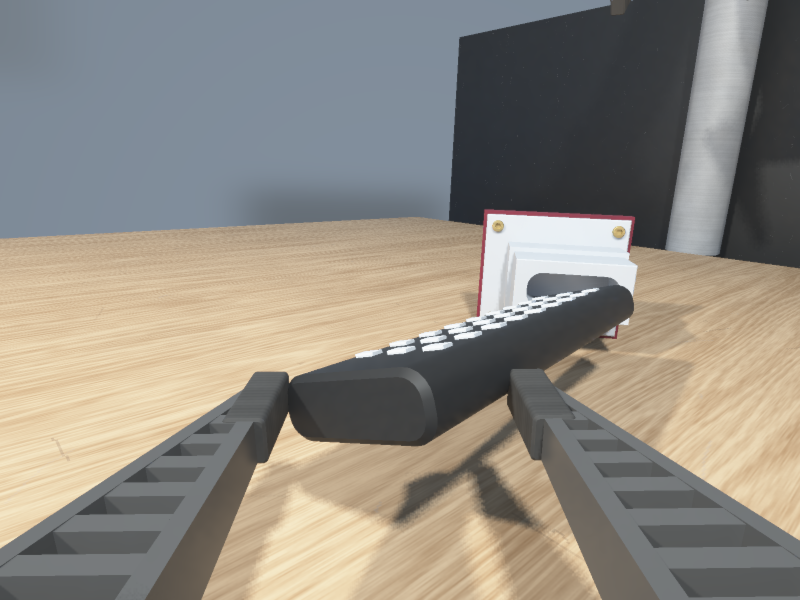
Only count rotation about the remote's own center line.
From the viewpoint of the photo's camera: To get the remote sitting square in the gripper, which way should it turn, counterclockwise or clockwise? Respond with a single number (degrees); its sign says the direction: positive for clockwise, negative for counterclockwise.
13
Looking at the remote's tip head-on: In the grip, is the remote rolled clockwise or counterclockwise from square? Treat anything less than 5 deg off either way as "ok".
Clockwise
